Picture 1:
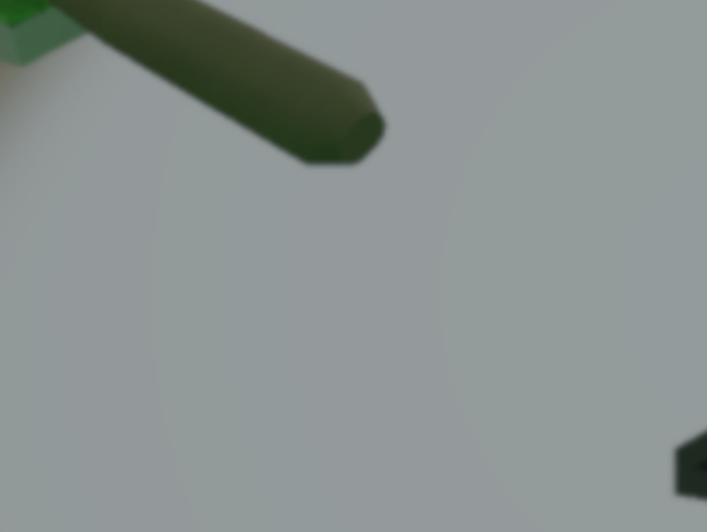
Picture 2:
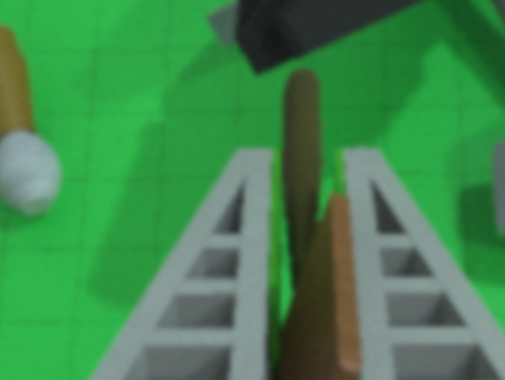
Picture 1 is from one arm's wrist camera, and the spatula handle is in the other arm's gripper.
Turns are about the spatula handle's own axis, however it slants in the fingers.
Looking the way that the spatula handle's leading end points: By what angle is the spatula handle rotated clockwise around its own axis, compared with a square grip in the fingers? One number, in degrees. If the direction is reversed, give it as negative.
18
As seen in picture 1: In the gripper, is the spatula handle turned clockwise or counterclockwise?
counterclockwise
